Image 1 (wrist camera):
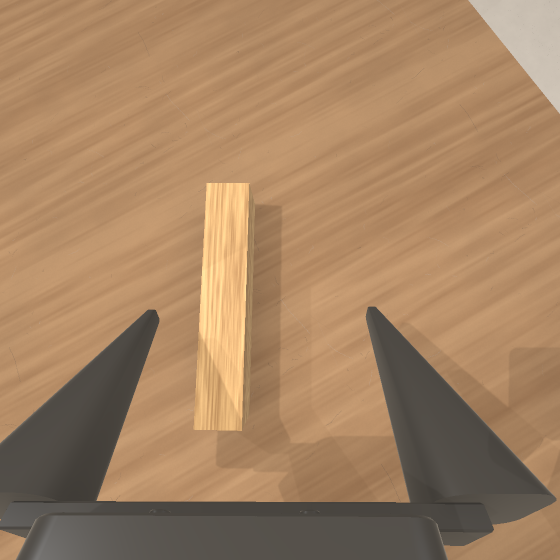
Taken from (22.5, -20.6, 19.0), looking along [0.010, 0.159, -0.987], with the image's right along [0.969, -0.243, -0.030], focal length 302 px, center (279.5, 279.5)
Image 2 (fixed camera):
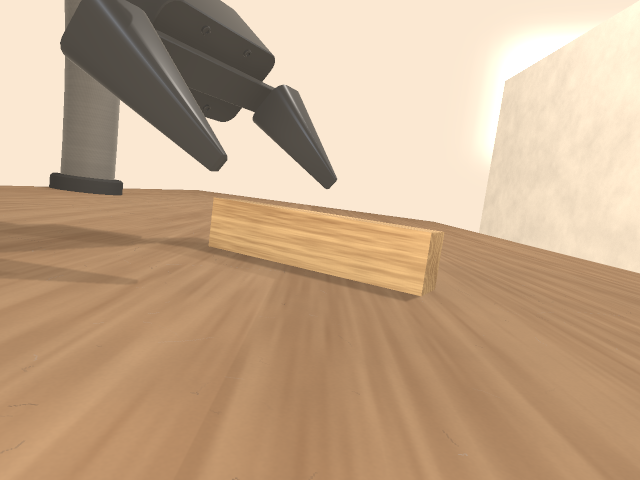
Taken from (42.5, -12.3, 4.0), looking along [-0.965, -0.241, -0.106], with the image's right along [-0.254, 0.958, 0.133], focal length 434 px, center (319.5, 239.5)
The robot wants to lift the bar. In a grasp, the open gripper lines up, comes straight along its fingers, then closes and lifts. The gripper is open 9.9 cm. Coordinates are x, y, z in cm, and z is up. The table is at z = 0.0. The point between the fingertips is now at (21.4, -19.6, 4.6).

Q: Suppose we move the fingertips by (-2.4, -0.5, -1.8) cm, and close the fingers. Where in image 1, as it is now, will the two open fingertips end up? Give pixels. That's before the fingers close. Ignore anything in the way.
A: (129, 336) and (315, 334)

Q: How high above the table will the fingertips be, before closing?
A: 2.8 cm

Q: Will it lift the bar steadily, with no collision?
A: Yes

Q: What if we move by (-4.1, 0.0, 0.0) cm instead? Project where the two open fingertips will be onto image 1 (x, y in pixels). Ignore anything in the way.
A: (74, 335) and (282, 333)

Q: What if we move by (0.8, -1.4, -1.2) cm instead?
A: (188, 339) and (384, 337)
